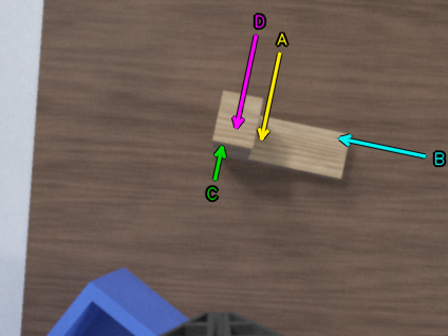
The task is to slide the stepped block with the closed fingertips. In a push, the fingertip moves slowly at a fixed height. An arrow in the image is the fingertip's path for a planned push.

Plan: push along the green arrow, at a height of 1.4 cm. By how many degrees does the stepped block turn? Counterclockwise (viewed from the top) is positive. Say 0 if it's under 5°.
-9
